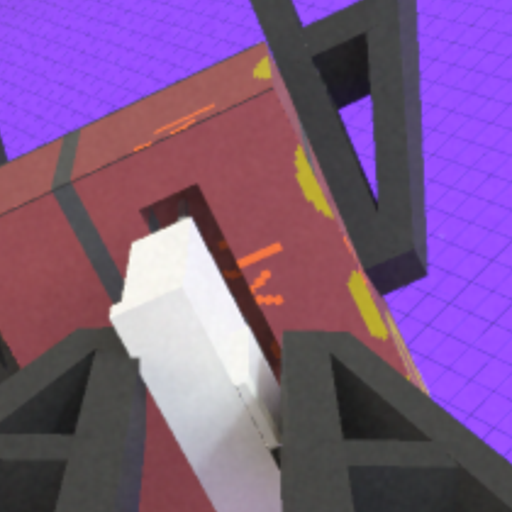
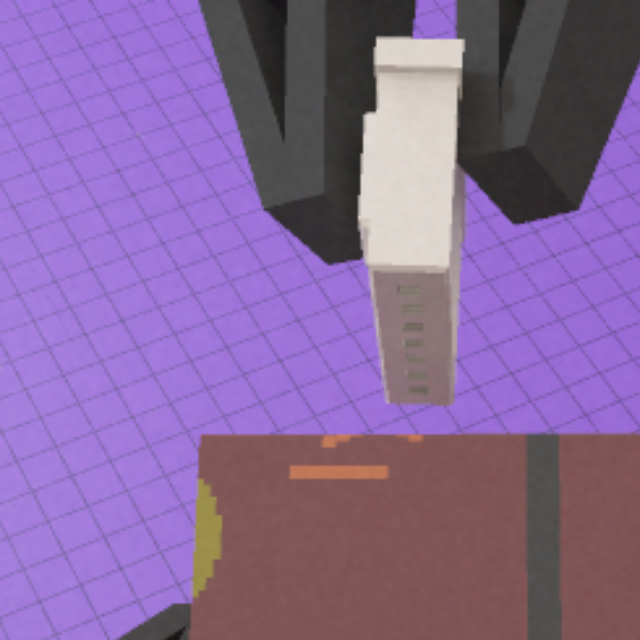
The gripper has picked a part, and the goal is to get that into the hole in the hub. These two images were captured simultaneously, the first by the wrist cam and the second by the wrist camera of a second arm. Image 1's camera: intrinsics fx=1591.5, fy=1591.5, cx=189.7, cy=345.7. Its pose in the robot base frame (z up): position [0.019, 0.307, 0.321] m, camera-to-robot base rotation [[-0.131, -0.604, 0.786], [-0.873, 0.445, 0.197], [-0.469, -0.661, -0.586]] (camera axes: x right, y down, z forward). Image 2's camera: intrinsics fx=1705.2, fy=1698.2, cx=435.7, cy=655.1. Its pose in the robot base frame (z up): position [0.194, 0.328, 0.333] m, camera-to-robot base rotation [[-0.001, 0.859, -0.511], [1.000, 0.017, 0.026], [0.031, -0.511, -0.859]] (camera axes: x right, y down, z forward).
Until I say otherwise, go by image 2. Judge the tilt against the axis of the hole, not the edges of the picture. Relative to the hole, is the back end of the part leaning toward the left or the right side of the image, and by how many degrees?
Toward the right side, 2.1 degrees

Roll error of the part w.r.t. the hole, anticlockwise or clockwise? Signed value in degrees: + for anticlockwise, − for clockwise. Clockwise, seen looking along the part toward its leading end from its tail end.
0.3

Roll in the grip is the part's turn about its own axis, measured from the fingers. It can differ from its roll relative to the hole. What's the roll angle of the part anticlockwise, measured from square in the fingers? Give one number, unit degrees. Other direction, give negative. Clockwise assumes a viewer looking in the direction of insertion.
26.2

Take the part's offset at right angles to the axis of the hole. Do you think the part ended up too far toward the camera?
Yes

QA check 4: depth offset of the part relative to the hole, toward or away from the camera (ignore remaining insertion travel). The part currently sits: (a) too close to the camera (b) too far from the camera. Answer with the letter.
a

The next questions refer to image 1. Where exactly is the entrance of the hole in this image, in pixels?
(221, 300)

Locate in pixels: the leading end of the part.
(219, 338)

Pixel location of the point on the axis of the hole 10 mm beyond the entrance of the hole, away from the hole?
(223, 347)

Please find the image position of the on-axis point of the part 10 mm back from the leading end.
(217, 395)

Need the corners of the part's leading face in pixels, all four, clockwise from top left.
(132, 241), (190, 215), (301, 430), (245, 453)

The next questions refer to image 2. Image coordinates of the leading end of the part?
(414, 343)

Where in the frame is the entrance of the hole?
(418, 524)

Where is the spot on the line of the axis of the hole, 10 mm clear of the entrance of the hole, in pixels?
(420, 384)

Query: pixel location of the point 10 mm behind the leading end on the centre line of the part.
(421, 210)

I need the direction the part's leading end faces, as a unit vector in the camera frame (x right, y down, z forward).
[-0.04, 0.96, -0.26]

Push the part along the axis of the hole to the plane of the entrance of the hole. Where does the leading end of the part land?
(411, 515)

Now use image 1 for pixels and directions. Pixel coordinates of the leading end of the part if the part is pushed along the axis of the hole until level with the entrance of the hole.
(216, 281)
